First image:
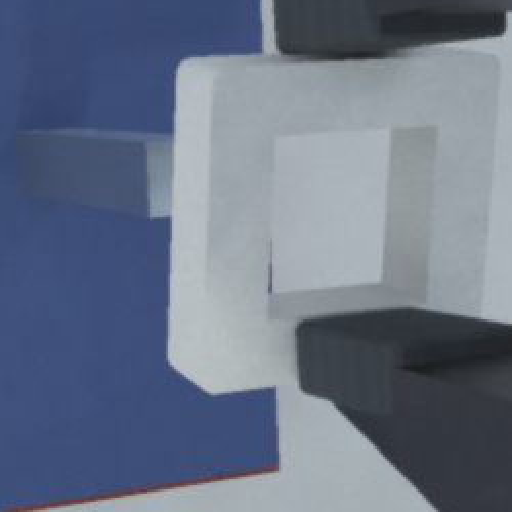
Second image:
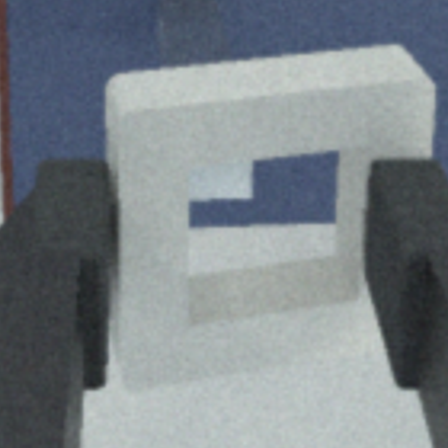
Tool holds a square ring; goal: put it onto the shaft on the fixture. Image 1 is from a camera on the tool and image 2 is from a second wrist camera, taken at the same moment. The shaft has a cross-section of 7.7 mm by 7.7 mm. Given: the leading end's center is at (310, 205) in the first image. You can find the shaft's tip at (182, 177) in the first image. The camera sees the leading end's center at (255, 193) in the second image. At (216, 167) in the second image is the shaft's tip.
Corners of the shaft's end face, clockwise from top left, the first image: (146, 142), (214, 137), (216, 211), (149, 217)
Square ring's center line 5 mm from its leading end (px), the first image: (342, 218)
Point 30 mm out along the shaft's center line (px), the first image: (368, 201)
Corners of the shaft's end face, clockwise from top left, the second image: (181, 137), (252, 134), (251, 197), (180, 200)
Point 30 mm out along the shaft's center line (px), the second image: (258, 373)
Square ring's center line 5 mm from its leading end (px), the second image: (271, 226)
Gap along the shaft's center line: 13.5 mm
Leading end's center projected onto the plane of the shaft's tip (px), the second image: (237, 118)
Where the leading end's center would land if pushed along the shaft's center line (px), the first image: (233, 193)
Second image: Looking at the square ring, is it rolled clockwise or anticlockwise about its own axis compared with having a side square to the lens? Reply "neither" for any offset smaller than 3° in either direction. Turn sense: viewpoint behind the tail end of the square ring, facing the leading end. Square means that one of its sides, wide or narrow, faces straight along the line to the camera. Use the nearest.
Clockwise
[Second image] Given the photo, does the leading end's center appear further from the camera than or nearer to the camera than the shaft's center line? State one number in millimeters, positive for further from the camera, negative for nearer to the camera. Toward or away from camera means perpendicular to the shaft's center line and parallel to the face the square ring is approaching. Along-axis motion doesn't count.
-5.3
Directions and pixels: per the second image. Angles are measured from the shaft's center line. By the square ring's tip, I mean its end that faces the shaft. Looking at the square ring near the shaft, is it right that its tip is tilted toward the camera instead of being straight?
Yes
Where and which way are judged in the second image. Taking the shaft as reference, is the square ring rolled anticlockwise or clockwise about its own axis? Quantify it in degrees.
0°
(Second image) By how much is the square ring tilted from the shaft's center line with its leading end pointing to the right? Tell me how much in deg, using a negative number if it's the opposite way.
-8
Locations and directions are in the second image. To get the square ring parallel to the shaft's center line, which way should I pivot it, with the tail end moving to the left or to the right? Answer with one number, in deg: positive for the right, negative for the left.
-8
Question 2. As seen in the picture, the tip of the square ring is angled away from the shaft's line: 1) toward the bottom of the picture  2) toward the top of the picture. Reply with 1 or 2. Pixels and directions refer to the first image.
2
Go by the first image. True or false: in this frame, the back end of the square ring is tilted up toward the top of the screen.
False
